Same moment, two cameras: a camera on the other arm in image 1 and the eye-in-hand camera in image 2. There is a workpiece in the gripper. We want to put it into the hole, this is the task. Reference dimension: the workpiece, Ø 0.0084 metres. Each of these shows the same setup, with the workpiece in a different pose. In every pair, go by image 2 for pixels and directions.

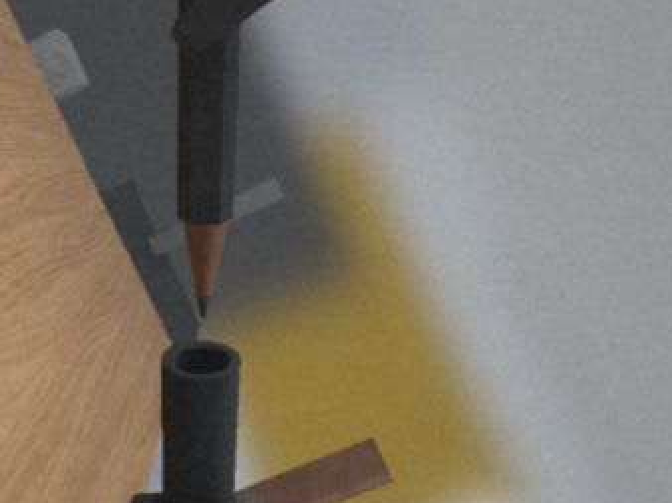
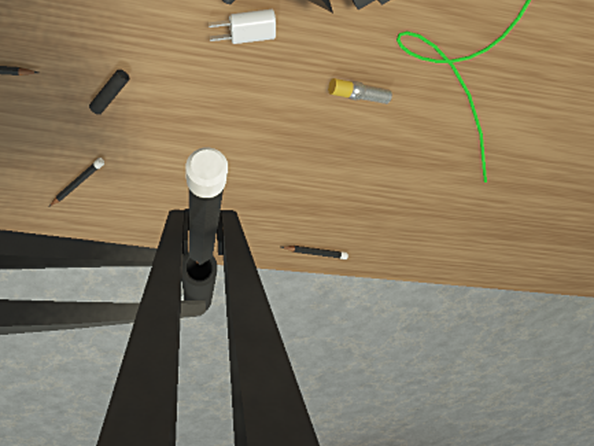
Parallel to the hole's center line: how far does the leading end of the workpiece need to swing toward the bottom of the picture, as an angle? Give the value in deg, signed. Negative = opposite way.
0

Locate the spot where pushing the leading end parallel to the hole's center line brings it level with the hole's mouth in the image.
[199, 267]

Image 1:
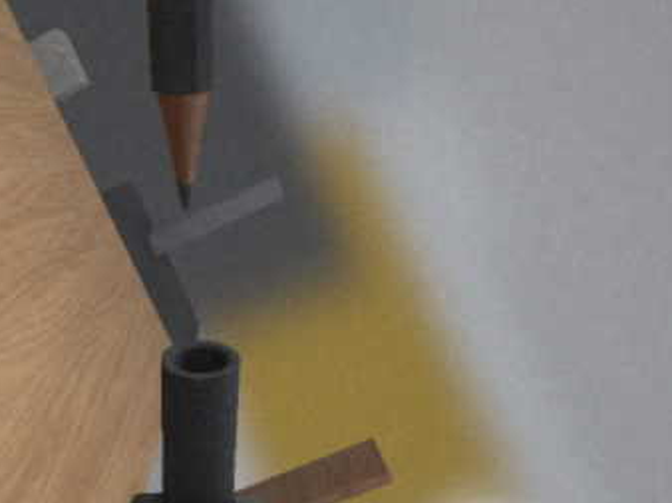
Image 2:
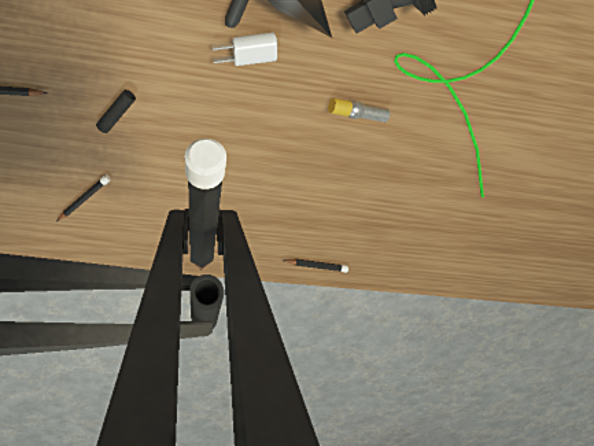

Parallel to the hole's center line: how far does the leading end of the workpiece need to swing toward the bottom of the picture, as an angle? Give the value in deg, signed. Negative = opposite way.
-2

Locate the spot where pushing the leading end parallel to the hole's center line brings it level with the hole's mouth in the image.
[200, 284]

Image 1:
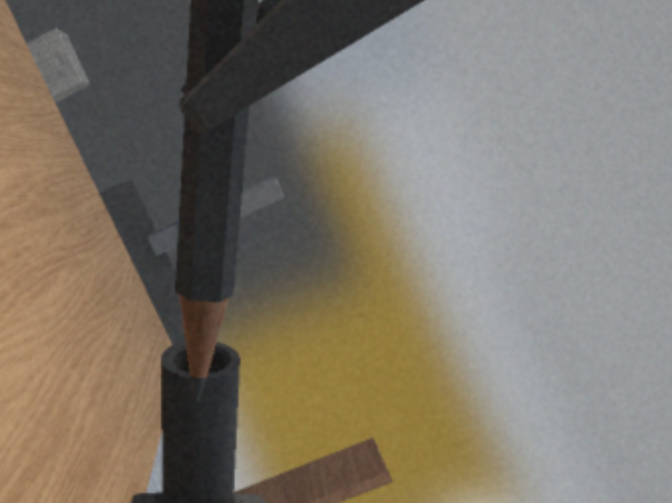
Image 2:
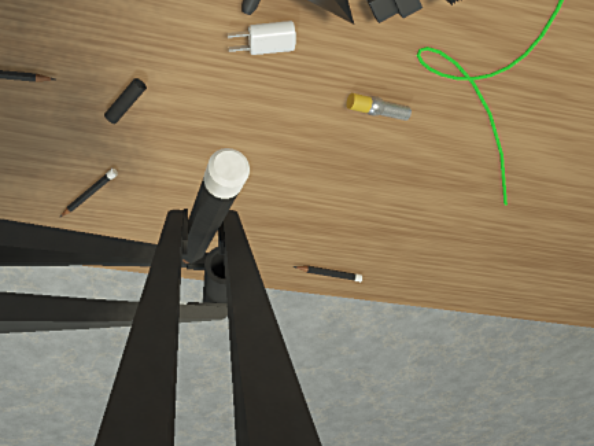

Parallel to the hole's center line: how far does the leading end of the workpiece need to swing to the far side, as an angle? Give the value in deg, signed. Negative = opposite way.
-2

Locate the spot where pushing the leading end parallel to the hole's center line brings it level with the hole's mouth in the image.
[185, 262]
